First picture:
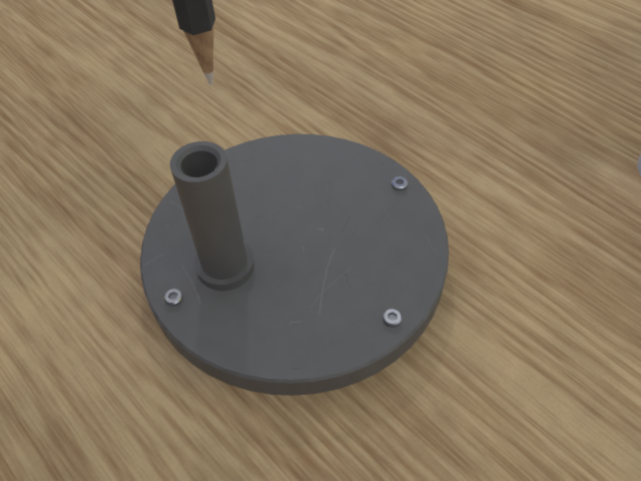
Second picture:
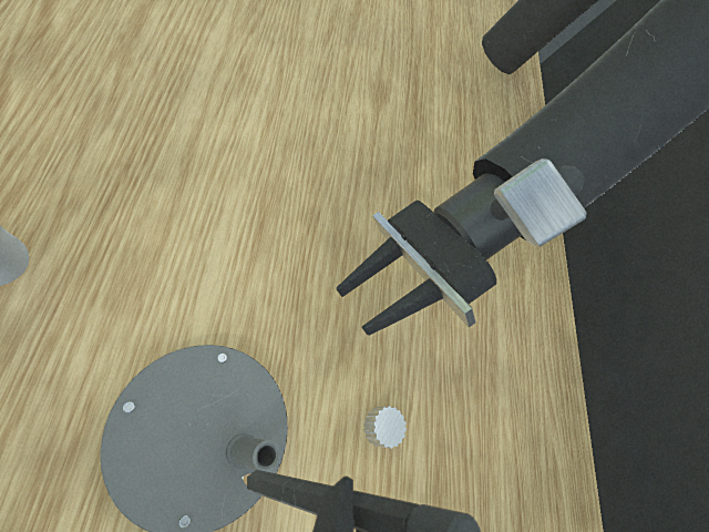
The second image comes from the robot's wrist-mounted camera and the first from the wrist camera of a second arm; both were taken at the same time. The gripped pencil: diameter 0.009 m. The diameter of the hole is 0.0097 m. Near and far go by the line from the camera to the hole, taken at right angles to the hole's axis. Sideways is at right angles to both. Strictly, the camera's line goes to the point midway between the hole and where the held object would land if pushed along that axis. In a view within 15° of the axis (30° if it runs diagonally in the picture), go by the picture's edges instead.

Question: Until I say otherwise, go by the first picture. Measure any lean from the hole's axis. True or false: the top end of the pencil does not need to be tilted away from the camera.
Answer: False

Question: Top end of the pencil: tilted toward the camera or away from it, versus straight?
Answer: Toward

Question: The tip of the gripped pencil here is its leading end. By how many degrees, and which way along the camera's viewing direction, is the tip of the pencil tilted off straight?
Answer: 2.0° away from the camera

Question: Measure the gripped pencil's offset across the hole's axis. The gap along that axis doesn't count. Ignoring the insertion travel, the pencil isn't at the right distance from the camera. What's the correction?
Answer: Bring it closer to the camera.

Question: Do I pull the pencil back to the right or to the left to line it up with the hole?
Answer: left

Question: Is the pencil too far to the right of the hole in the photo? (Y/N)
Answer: Y

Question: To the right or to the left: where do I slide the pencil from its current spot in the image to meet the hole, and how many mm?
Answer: To the left, 7.7 mm
